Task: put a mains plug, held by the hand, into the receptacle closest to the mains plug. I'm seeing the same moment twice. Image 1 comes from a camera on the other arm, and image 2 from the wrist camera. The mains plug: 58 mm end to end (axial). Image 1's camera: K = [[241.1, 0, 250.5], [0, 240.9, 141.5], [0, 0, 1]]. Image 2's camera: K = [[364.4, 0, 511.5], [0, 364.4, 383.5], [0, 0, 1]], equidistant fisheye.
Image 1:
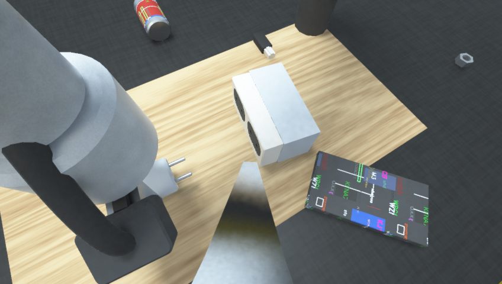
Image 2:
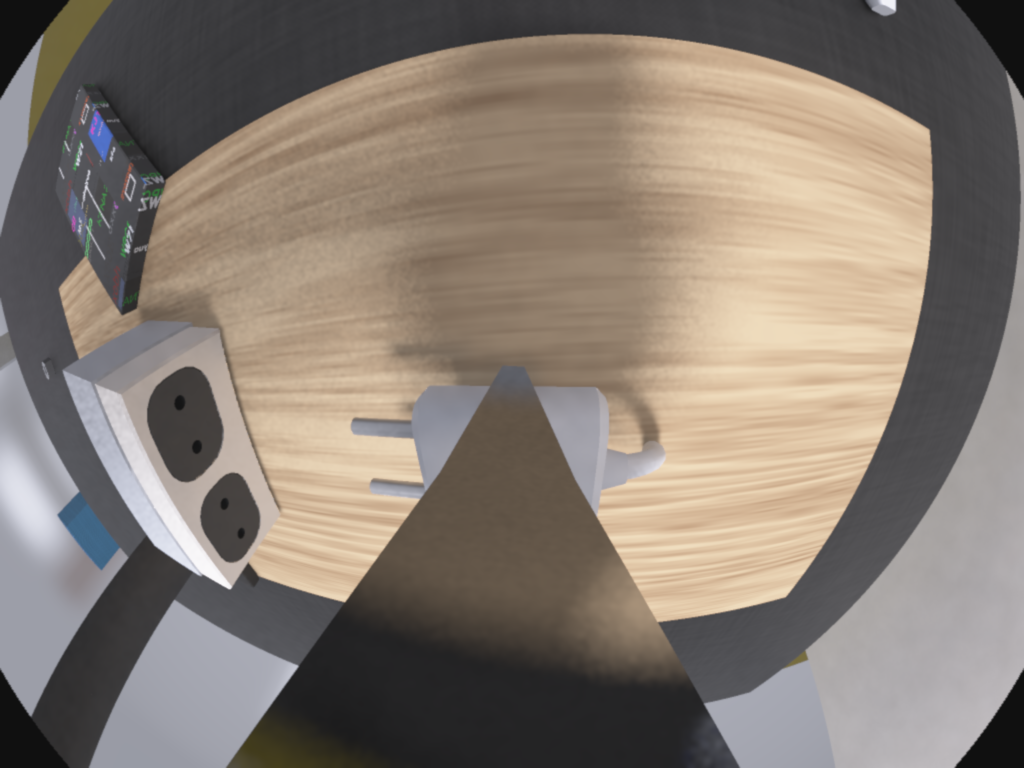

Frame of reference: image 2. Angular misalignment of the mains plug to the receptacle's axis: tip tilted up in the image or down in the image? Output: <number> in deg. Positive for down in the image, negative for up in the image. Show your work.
Tip at (363, 457)
50 mm back along its center line: (564, 468)
If it were straight, that would be at (562, 487)
The difference has a component of 18.7 px up in the image
At about 4.27 px/mm, that's 18.7 / 4.27 = 4.4 mm
Its back end leans asin(4.4 / 50) = 5° that way, so its tip points down in the image
Answer: +5
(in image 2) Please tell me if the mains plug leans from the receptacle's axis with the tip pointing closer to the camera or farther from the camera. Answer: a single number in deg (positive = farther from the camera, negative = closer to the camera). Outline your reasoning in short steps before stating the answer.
If it were straight, the mains plug would be seen about 65° from end-on
It's seen about 61° from end-on
Its back end leans 65 - 61 = 4° closer to the camera, so its tip points farther from the camera
Answer: +4
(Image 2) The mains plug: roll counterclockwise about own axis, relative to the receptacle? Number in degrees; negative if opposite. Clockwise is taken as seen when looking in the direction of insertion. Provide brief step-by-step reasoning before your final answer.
Across its tip, its midline runs from (351, 418) to (374, 491)
Matched to the receptacle, that would run from (351, 419) to (374, 490)
So it's rolled about 2° clockwise
Answer: -2
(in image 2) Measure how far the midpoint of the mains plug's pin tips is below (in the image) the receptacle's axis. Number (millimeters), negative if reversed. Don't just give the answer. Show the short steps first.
Tip at (363, 457), receptacle at (188, 425)
Gap along the axis ≈ 77.8 mm
Pushed straight in, it lands at (182, 411)
Its miss has a component of 12.0 px up in the image
Scale that way ≈ 2.79 px/mm
Offset = 12.0 / 2.79 = 4.3 mm
Answer: -4.3
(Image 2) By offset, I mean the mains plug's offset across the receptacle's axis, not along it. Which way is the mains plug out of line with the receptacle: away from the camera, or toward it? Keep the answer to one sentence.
It is out of line toward the camera.
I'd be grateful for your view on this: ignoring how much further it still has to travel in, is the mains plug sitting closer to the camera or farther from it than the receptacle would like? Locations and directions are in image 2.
closer
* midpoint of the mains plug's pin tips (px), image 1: (188, 165)
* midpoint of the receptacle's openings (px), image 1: (253, 138)
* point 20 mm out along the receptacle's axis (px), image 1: (237, 144)
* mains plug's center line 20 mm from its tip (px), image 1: (170, 173)
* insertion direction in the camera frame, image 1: [0.93, -0.31, 0.19]
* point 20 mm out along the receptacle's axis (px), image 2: (220, 436)
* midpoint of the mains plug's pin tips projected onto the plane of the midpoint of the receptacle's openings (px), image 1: (255, 143)
